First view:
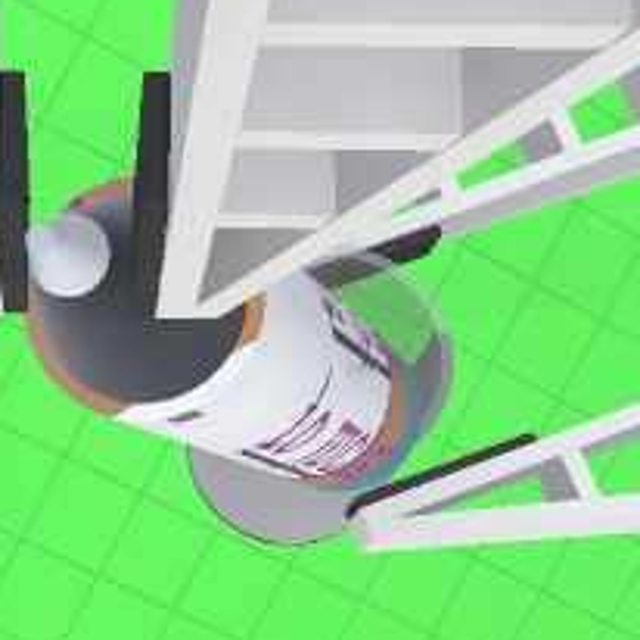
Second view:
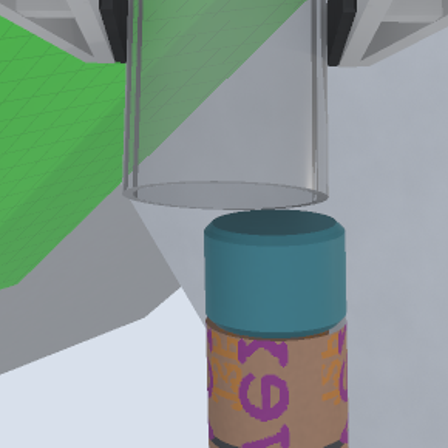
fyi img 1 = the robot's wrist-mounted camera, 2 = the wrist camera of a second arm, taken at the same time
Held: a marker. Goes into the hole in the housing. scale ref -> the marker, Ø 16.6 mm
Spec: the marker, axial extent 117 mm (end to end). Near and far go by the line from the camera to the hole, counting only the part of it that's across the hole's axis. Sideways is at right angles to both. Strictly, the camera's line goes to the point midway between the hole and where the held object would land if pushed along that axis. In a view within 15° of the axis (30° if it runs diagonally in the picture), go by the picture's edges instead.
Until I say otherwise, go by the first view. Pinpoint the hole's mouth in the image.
[337, 356]
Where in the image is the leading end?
[340, 410]
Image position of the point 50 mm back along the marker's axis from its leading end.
[252, 359]
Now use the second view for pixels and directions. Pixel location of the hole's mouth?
[224, 196]
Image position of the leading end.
[273, 221]
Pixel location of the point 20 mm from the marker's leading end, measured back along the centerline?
[277, 388]
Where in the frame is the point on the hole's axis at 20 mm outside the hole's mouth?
[222, 374]
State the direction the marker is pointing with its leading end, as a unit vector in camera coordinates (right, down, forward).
[-0.03, -1.00, -0.06]
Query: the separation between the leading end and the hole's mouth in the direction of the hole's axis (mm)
2.5 mm
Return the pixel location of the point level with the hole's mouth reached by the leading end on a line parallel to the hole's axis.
[273, 200]
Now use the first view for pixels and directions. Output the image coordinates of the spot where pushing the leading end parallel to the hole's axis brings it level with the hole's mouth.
[336, 415]
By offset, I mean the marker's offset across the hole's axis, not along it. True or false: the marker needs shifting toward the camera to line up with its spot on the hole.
False
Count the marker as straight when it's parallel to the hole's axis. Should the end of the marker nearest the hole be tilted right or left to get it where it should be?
left
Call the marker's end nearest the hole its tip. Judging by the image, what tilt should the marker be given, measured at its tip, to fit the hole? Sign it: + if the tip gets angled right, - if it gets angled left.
-9.8°
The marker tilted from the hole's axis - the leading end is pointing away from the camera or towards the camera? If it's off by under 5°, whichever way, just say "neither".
away
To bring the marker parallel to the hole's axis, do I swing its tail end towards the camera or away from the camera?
away
